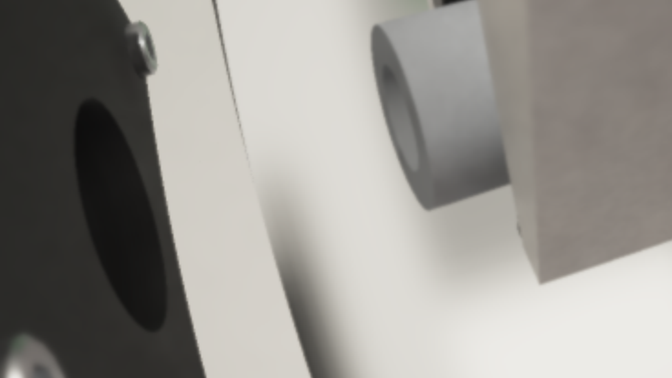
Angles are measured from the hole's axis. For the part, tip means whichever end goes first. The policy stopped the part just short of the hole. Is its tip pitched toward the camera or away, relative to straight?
Its tip is pitched toward the camera.
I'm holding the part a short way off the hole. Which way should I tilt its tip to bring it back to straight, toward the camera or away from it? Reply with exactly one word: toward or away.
away
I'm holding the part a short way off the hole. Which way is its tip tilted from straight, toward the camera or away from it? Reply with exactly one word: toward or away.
toward
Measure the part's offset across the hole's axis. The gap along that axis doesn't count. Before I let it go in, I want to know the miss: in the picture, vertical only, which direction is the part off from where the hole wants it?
Up
